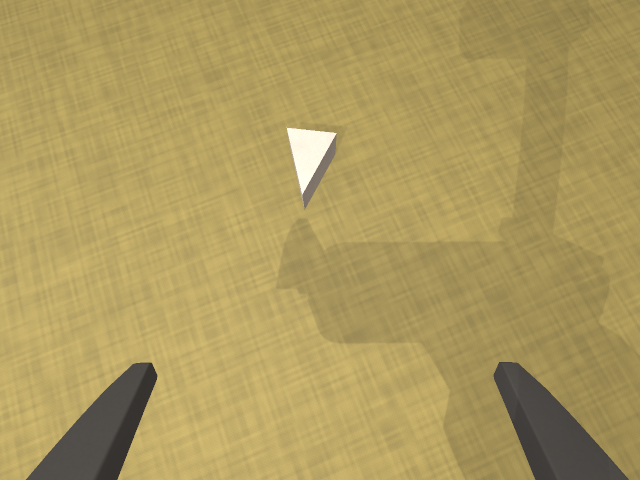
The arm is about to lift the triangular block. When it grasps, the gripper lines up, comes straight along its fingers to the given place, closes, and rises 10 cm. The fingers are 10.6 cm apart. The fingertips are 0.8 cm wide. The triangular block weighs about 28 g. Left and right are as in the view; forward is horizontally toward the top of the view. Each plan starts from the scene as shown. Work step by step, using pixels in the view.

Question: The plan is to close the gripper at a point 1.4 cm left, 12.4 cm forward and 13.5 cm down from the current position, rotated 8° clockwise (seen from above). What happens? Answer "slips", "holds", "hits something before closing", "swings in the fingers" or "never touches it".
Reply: Open fingertips: [236, 168] and [376, 185]
Their height above the table: 1.9 cm
Way in: clear.
The fingers overlap it by 2.4 cm from their tips.
Width at the pads: 1.5 cm
Once gripped, the pads press on it about 20° from head-on.
Weight: about 28 g
Center of mass: [309, 161]
The pads can hold that.
Answer: holds

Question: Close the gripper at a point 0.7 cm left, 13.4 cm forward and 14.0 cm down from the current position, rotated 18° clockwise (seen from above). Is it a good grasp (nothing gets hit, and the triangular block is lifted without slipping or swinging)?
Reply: Open fingertips: [250, 149] and [381, 186]
Their height above the table: 1.4 cm
Way in: clear.
The fingers overlap it by 3.4 cm from their tips.
Width at the pads: 2.3 cm
Once gripped, the pads press on it about 20° from head-on.
Weight: about 28 g
Center of mass: [309, 161]
The pads can hold that.
Answer: Yes.

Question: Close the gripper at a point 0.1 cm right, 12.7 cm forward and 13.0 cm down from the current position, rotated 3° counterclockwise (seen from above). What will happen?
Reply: Open fingertips: [253, 174] and [397, 166]
Their height above the table: 2.4 cm
Way in: clear.
The fingers overlap it by 1.9 cm from their tips.
Width at the pads: 1.5 cm
Once gripped, the pads press on it about 20° from head-on.
Weight: about 28 g
Center of mass: [309, 161]
The pads can hold that.
Answer: It's held firmly, and lifts cleanly.

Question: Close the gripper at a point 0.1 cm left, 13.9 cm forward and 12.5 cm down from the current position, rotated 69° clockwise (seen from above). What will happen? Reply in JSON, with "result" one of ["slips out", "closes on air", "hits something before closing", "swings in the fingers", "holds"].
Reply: Open fingertips: [297, 94] and [351, 216]
Their height above the table: 2.9 cm
Way in: clear.
The fingers overlap it by 1.1 cm from their tips.
They meet a corner or a slope.
That's too steep for friction to hold.
Answer: {"result": "slips out"}

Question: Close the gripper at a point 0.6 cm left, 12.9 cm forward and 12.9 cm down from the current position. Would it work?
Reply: Open fingertips: [243, 168] and [387, 167]
Their height above the table: 2.5 cm
Way in: clear.
The fingers overlap it by 1.8 cm from their tips.
Width at the pads: 1.8 cm
Once gripped, the pads press on it about 20° from head-on.
Weight: about 28 g
Center of mass: [309, 161]
The pads can hold that.
Answer: Yes
